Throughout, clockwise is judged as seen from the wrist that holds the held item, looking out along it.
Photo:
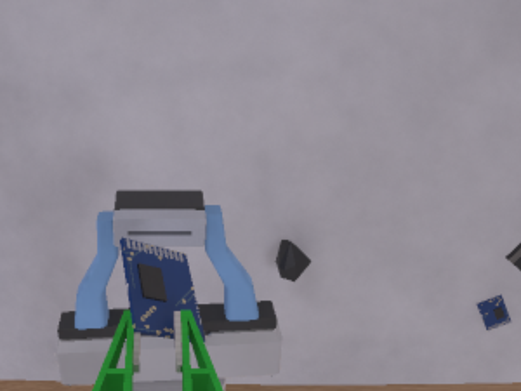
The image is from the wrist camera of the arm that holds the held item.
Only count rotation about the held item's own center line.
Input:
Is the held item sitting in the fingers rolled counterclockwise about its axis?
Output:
no
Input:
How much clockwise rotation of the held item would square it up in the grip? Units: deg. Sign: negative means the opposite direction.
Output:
-32
